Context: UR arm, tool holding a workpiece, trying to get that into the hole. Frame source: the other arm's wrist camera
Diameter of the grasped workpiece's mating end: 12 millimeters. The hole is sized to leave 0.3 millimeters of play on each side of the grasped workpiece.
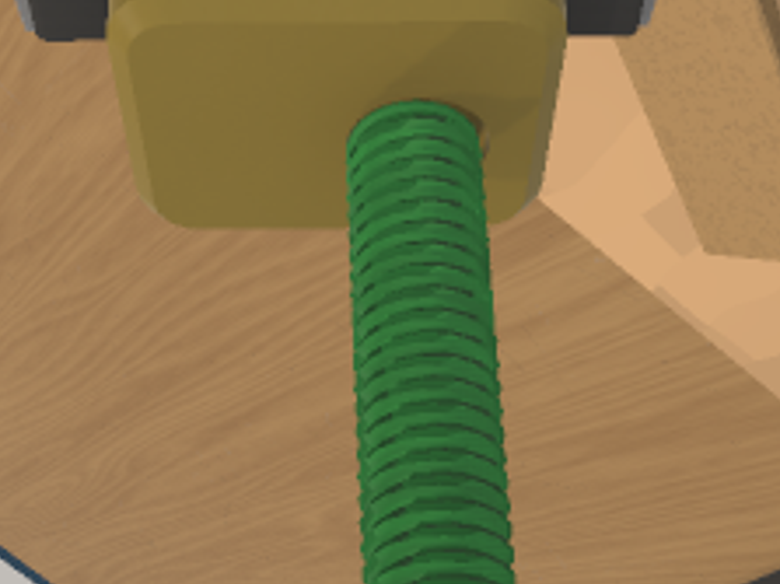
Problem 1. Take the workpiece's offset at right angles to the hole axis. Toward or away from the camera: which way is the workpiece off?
Toward the camera
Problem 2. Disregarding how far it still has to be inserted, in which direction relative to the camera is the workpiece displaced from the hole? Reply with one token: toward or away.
toward
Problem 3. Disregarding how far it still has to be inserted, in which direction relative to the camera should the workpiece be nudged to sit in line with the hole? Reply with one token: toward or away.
away
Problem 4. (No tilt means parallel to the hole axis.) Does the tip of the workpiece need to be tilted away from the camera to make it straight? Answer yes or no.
no
